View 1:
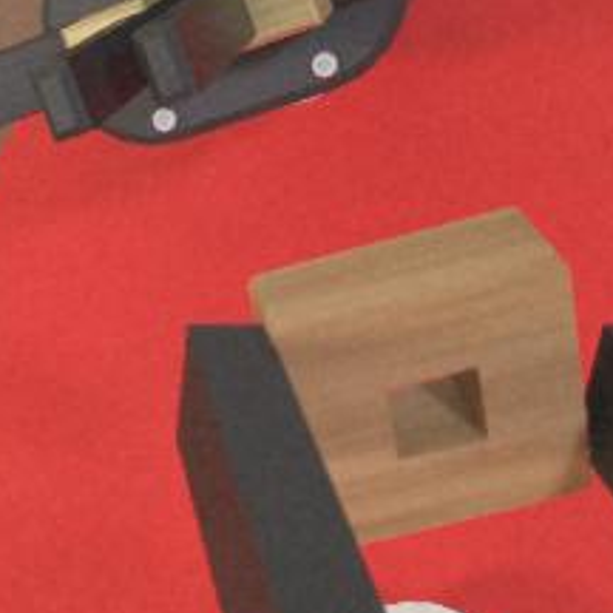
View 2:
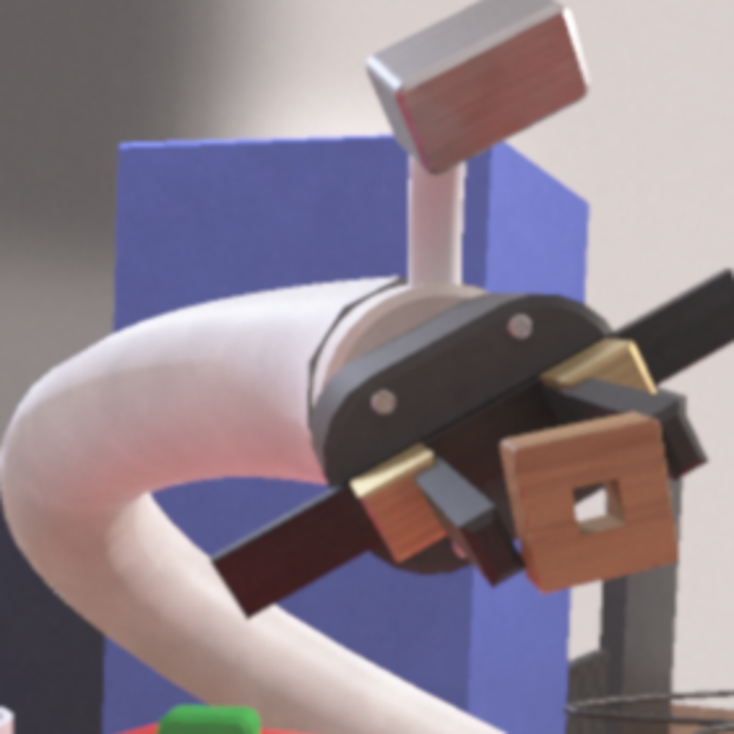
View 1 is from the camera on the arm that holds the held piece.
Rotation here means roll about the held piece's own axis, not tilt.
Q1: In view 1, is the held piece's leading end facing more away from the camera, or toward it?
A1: away
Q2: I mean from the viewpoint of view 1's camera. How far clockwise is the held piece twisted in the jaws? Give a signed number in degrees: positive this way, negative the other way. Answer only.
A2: -18
